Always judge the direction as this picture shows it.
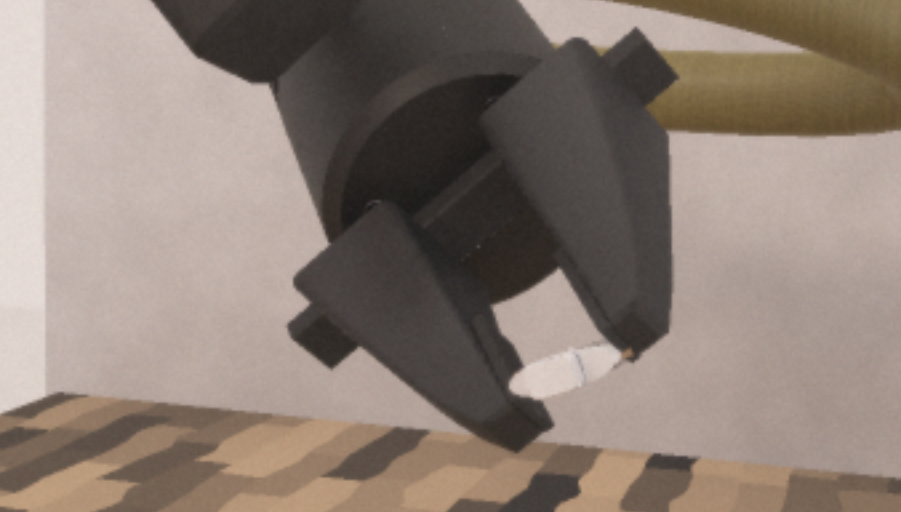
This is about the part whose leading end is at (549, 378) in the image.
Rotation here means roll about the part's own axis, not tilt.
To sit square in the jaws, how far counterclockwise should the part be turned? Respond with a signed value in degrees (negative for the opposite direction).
+22.5

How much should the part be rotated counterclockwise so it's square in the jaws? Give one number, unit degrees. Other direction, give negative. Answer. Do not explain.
+22.5

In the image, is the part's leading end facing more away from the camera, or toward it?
Toward
